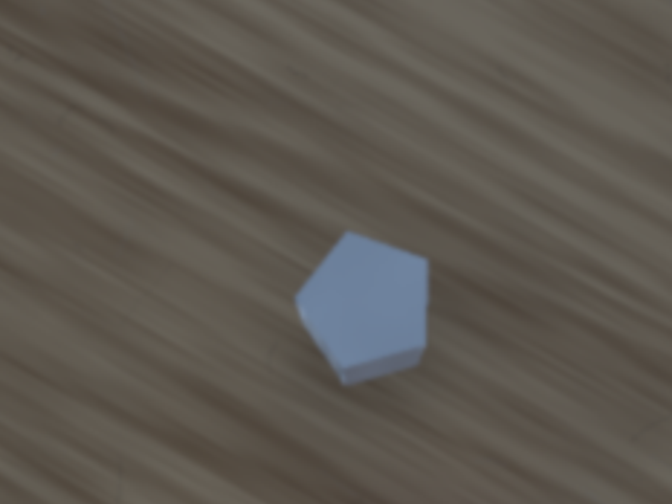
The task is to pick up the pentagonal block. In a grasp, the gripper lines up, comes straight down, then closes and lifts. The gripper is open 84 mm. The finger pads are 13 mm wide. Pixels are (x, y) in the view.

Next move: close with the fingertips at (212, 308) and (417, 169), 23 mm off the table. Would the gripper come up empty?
Yes
